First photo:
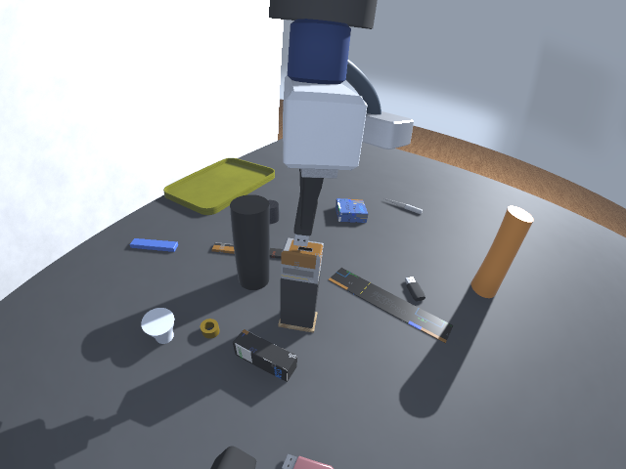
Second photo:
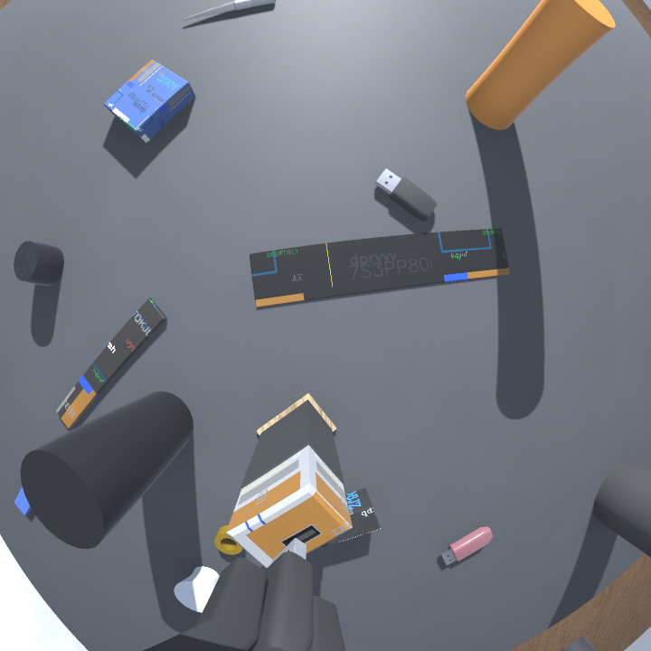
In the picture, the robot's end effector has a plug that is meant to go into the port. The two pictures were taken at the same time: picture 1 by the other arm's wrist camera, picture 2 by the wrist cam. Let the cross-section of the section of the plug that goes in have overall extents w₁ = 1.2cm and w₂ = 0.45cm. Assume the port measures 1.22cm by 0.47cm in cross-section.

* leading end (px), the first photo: [300, 244]
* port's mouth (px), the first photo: [305, 249]
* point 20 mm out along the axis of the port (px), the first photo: [306, 230]
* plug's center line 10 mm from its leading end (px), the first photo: [302, 234]
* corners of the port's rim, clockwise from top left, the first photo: [299, 246], [312, 248], [311, 251], [298, 249]
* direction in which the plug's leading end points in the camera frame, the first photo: [-0.18, 0.88, 0.44]
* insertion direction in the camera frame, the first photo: [-0.08, 0.81, 0.58]
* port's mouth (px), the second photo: [301, 538]
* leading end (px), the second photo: [289, 552]
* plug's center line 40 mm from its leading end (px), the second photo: [275, 638]
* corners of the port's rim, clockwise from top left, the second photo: [281, 541], [311, 524], [320, 533], [290, 550]
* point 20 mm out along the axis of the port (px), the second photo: [300, 580]
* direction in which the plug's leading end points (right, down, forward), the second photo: [-0.01, 0.17, 0.99]
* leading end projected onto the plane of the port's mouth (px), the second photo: [289, 544]
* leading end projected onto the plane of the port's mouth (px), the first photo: [300, 248]
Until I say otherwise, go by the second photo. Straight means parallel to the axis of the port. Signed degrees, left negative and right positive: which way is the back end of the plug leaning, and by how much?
-2°
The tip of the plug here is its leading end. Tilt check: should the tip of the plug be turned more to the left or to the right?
left
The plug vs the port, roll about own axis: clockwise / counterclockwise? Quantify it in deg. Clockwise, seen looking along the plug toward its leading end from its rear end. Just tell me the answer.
counterclockwise, 14°
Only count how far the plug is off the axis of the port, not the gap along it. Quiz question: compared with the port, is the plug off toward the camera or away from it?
Away from it
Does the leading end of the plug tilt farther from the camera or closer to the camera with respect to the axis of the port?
farther
